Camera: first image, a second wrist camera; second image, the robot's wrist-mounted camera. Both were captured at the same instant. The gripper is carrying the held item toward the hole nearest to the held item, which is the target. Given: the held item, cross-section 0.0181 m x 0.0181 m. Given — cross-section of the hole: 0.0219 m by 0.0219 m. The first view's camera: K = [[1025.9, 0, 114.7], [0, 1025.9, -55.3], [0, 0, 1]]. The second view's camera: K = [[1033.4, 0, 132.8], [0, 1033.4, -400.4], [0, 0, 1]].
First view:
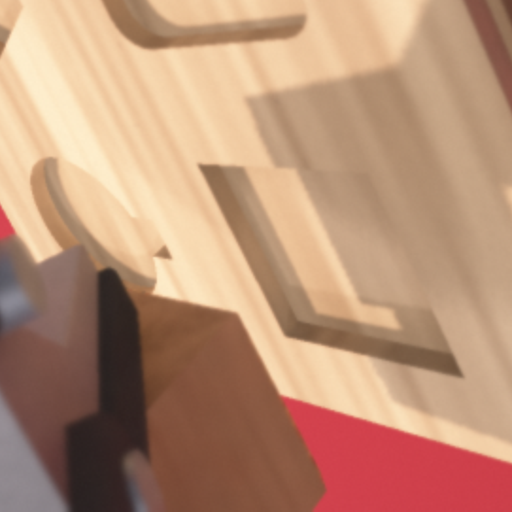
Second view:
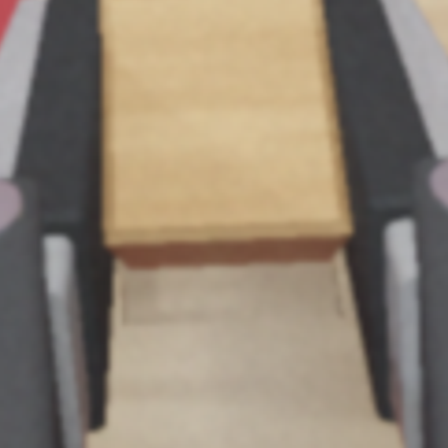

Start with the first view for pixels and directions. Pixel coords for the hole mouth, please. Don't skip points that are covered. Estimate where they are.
(321, 264)

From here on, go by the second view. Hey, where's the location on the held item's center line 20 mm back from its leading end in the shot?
(218, 108)

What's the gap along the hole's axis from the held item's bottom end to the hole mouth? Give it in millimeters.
15.4 mm

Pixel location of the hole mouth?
(222, 196)

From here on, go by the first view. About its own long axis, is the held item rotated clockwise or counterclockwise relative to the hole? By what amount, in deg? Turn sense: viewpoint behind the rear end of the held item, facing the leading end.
0°

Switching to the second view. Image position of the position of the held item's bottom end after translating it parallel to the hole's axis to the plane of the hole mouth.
(223, 180)

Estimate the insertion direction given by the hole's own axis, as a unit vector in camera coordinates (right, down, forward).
[0.08, 0.61, 0.79]

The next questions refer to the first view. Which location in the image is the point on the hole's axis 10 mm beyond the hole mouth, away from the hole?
(260, 335)

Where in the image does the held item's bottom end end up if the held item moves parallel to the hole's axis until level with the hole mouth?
(310, 260)

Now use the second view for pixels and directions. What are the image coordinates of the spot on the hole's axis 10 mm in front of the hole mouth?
(221, 180)

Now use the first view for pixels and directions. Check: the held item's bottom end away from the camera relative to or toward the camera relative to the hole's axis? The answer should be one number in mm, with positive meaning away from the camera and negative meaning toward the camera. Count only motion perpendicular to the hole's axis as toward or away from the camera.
1.0

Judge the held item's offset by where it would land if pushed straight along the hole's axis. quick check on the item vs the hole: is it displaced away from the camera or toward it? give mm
away from the camera, 1.0 mm

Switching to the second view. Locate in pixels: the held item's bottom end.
(221, 154)

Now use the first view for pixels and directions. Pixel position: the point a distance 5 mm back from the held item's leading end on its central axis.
(176, 415)

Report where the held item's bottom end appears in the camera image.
(212, 373)

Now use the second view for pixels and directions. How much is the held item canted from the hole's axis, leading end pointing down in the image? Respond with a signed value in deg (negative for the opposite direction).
0
